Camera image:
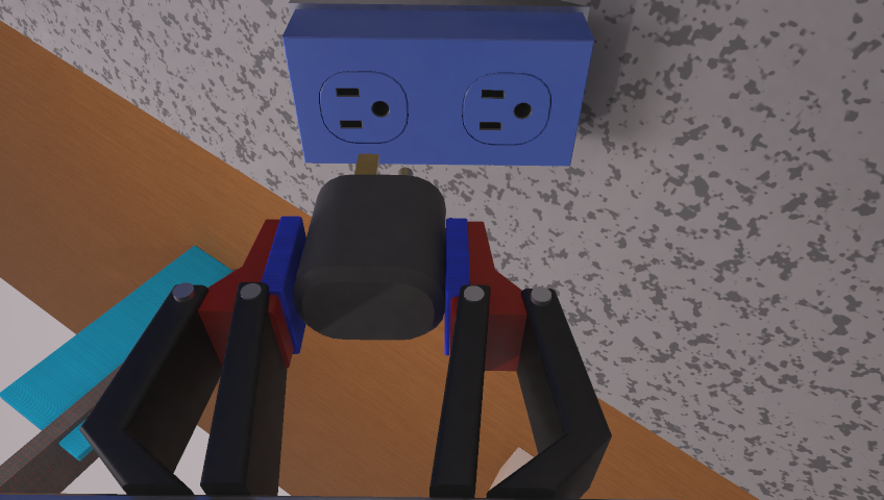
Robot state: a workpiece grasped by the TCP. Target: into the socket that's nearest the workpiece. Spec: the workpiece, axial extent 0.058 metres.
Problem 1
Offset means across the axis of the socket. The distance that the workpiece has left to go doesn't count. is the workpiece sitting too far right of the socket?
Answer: yes
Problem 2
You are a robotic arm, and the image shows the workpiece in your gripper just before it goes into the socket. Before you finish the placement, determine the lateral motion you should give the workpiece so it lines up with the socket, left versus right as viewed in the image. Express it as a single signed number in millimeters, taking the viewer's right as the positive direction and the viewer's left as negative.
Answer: -10.9 mm
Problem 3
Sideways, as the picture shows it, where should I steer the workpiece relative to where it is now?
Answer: Further left
